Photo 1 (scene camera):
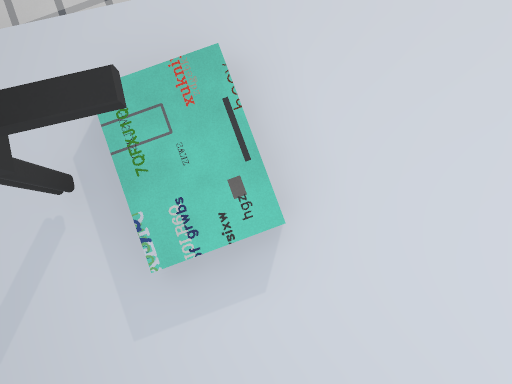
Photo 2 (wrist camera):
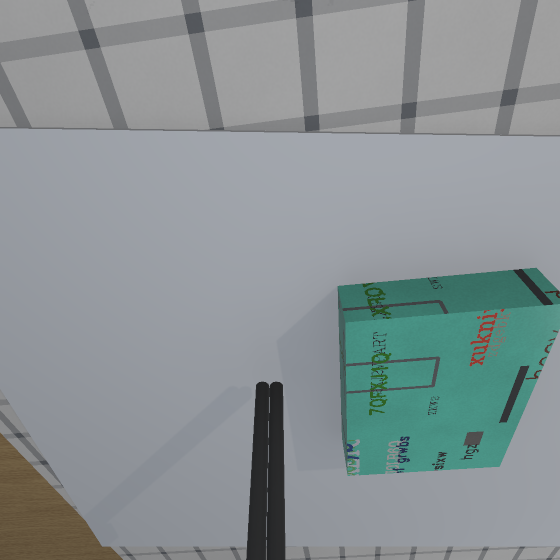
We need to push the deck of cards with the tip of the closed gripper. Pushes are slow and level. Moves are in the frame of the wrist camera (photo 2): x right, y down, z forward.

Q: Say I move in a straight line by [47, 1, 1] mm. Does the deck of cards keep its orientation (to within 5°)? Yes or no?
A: Yes

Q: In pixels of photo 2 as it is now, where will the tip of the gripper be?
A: [389, 390]

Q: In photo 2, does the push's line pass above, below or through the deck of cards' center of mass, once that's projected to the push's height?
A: Through it
